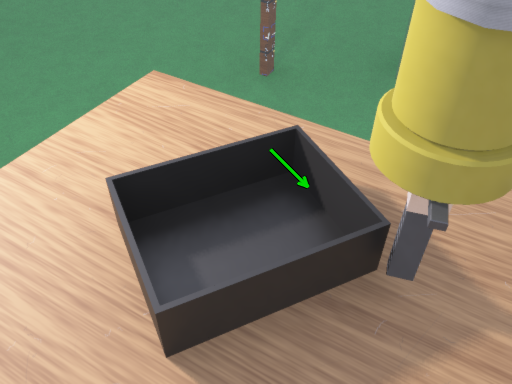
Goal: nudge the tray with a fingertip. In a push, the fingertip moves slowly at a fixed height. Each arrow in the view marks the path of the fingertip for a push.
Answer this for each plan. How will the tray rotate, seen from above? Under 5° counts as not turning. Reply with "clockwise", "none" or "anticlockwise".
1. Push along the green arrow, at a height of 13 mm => clockwise
